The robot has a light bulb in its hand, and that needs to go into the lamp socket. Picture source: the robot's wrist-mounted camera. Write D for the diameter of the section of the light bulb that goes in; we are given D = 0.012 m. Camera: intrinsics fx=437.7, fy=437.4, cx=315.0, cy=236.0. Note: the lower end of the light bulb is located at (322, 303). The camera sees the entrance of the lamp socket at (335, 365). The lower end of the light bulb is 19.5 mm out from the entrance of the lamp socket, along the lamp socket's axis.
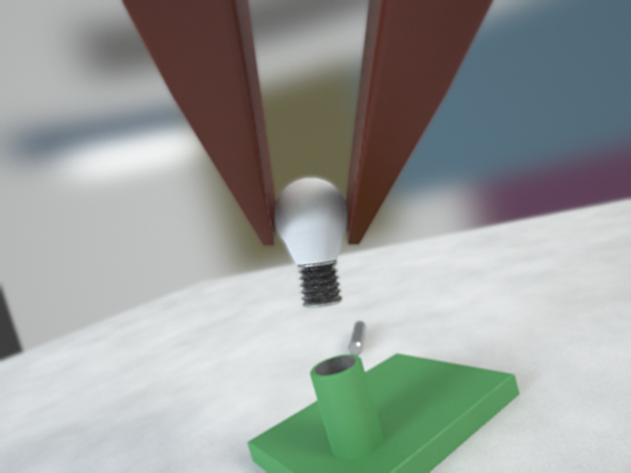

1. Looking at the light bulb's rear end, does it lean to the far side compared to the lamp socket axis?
yes

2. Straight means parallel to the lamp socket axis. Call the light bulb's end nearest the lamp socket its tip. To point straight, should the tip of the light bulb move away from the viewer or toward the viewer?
away
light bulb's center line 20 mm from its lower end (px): (313, 233)
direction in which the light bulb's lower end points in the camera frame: [0.13, 0.99, -0.01]

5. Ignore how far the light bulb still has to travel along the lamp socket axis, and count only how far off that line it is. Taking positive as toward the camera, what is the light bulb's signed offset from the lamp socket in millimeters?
+3.9 mm

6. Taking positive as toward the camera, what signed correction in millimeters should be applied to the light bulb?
-3.9 mm
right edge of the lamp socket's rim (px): (356, 359)

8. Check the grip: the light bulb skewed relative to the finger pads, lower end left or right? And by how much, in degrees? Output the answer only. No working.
7° right

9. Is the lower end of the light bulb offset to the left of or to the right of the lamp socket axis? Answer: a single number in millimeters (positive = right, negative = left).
1.2

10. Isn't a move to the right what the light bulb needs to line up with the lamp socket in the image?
No
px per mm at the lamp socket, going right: 3.4
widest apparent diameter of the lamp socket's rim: 44 px
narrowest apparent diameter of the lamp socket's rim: 16 px

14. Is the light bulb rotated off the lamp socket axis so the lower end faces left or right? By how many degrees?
9° left

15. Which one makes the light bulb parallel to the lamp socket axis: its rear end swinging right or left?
left
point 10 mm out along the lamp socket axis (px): (326, 333)
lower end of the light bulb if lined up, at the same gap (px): (317, 302)
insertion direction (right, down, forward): [0.27, 0.96, 0.07]
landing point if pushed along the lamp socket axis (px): (340, 368)
